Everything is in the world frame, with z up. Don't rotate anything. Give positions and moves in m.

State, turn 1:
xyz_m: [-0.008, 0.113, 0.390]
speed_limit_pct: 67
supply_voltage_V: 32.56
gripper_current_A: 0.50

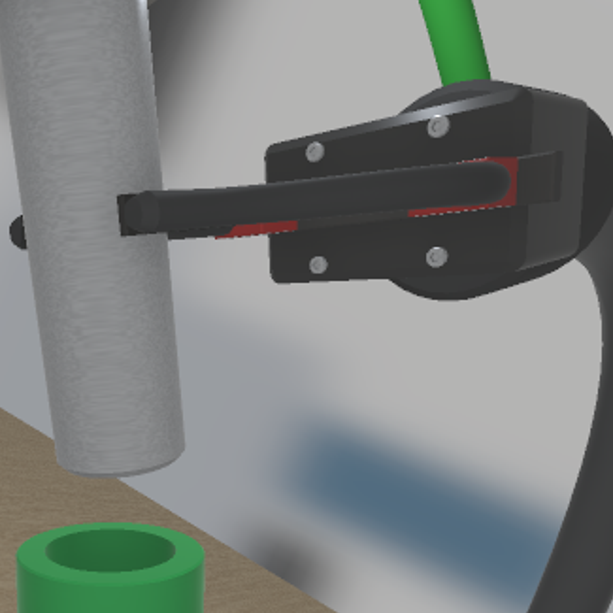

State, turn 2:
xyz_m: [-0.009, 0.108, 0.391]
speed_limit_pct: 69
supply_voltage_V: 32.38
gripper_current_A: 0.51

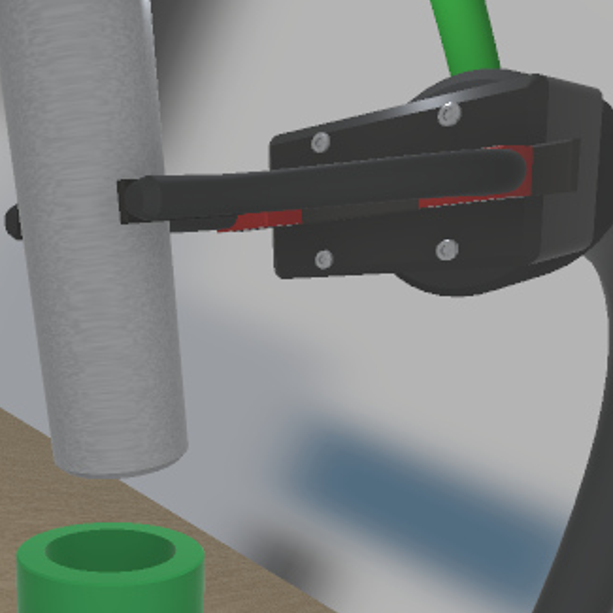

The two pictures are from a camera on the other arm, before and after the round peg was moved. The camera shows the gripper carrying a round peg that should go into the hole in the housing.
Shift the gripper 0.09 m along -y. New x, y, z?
[-0.009, 0.018, 0.391]
